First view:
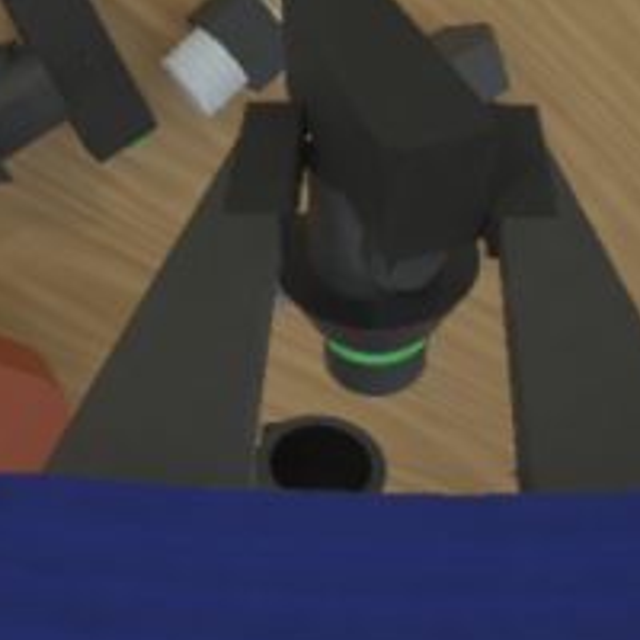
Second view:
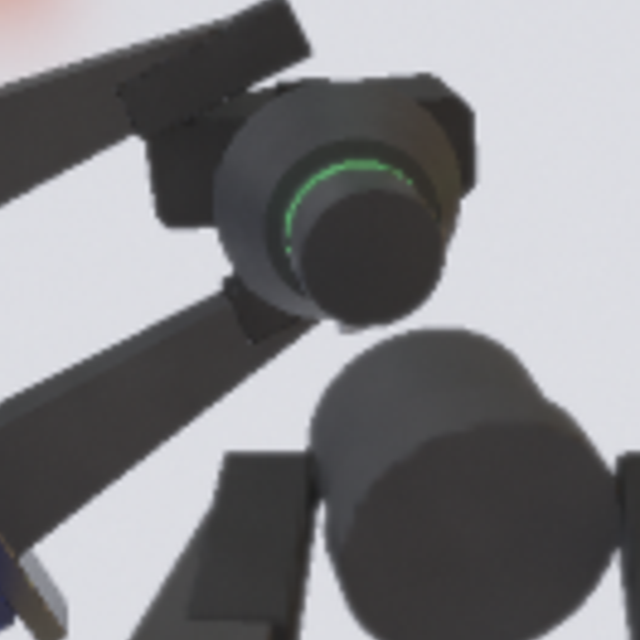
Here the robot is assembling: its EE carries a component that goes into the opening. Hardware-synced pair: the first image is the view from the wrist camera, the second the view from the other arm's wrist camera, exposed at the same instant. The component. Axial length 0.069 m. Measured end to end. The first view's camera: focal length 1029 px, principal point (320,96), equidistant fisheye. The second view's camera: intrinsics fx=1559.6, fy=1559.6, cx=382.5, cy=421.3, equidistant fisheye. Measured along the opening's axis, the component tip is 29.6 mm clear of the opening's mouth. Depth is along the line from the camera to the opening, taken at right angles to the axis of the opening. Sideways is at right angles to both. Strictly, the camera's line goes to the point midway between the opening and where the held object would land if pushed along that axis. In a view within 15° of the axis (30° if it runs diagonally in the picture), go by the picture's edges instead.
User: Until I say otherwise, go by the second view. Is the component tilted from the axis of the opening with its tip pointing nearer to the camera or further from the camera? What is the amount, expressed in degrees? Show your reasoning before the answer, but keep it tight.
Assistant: Tip at (373,259)
50 mm back along its center line: (315,162)
If it were straight, that would be at (299,129)
The difference has a component of 36.1 px further from the camera
At about 5.71 px/mm, that's 36.1 / 5.71 = 6.3 mm
Its tail end leans asin(6.3 / 50) = 7° that way, so its tip points nearer to the camera
Answer: nearer, 7°
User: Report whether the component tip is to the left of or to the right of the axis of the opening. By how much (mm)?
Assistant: right, 4.7 mm
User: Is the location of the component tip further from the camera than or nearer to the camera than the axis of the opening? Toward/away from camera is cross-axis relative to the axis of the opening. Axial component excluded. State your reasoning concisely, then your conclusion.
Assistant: The second view: tip at (373,259), opening at (424,432)
The first view: tip at (375,360), opening at (320,464)
Let g be the gap along the axis, d the offset away from the second view's camera, and s the offset to the right in the second view
s ≈ 4.7 mm
In the second view it looks 23.0 mm out along the axis: 0.57 g - 0.82 d + 0.02 s = 23.0
In the first view it looks 7.1 mm across the axis (right is positive): -1.0 d - 0.04 s = 7.1
Solving: g = 29.7 mm, d = -7.3 mm
Answer: nearer
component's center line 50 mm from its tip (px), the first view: (377,150)
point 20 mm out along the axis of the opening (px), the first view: (330,404)
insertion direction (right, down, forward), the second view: [0.24, 0.50, -0.83]
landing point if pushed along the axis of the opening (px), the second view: (434,367)
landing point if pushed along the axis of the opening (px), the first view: (356,451)
